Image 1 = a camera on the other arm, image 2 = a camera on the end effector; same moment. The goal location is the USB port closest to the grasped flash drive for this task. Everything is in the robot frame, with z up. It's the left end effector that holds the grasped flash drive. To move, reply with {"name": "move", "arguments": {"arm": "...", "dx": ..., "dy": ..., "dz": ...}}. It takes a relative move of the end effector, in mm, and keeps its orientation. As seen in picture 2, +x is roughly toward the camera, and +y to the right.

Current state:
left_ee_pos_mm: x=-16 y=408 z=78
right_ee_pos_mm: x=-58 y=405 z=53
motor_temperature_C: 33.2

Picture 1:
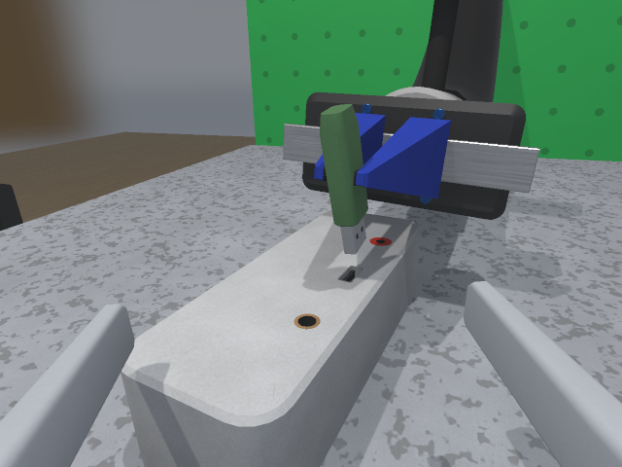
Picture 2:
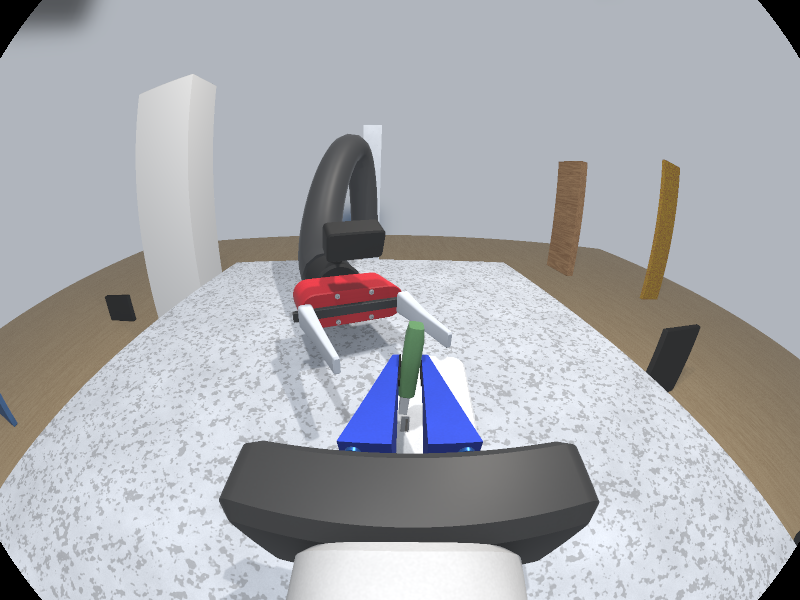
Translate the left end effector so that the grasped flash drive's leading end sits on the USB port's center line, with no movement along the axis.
{"name": "move", "arguments": {"arm": "left", "dx": 1, "dy": 2, "dz": 0}}

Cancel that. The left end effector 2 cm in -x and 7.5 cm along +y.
{"name": "move", "arguments": {"arm": "left", "dx": -20, "dy": 75, "dz": 0}}
